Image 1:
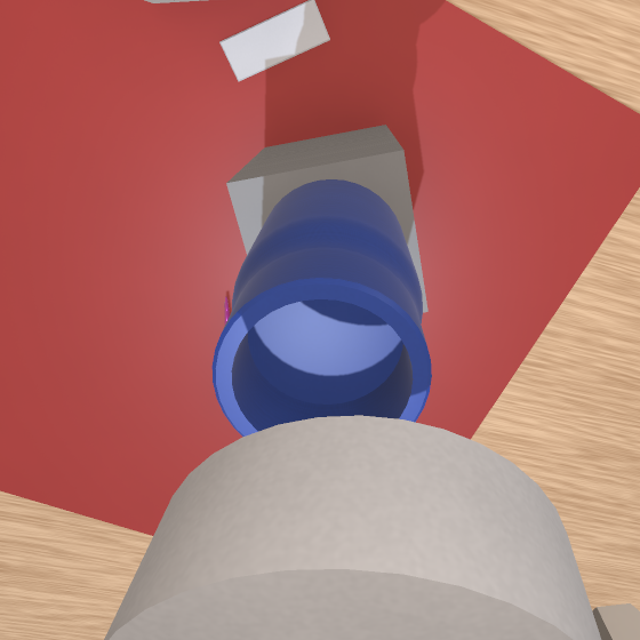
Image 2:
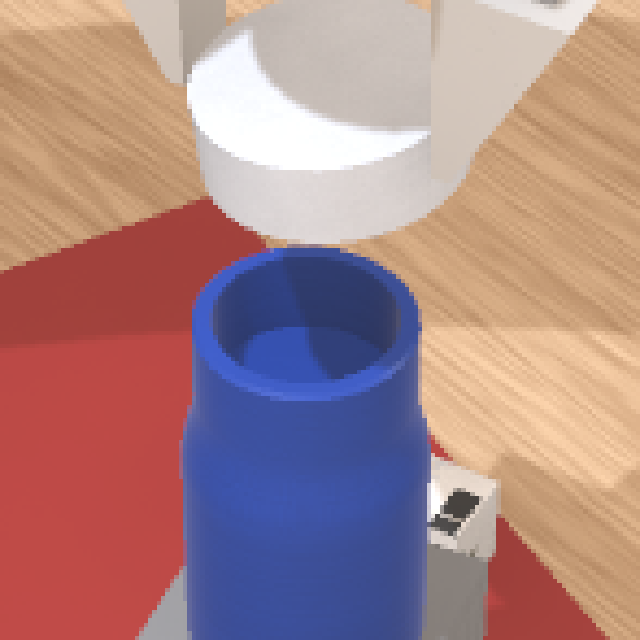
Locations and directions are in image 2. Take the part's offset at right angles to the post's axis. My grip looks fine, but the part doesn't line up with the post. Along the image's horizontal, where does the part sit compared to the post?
To the right of it.
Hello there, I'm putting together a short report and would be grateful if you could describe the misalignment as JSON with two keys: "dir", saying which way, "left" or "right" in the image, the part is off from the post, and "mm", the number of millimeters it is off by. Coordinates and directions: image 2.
{"dir": "right", "mm": 6}
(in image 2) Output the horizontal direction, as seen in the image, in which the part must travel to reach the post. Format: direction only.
left
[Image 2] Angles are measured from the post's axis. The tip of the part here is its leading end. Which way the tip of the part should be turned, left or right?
It should be turned to the left.
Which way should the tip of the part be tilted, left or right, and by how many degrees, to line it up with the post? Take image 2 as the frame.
Left, 7 degrees
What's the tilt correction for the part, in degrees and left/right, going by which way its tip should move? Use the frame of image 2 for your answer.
7° left
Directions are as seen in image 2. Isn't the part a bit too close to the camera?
Yes
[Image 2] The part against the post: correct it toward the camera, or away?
away
